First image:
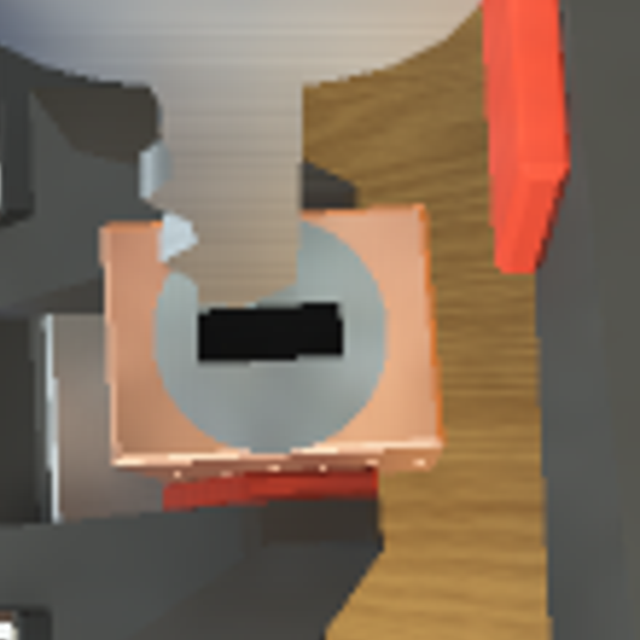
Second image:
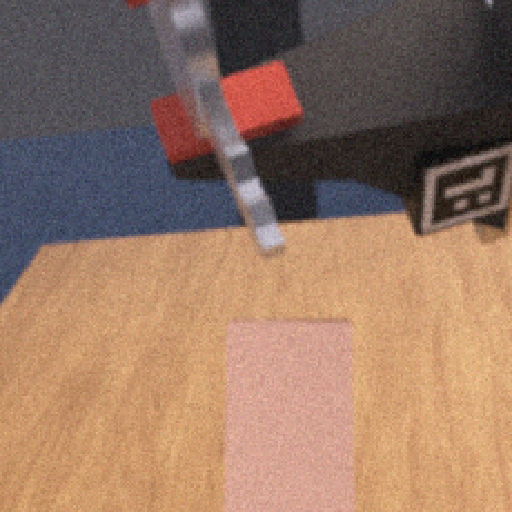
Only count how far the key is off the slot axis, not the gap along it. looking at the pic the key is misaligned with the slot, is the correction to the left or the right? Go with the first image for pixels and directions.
to the right

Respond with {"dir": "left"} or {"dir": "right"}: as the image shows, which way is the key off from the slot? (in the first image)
{"dir": "left"}

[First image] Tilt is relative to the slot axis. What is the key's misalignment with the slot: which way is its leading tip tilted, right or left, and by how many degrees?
Left, 3.0 degrees

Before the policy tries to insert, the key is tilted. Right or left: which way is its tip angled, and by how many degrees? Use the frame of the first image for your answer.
Left, 3.0 degrees

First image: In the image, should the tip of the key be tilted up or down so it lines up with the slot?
up

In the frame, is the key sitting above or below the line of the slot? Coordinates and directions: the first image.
Above

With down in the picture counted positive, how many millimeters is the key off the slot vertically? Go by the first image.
-1.6 mm
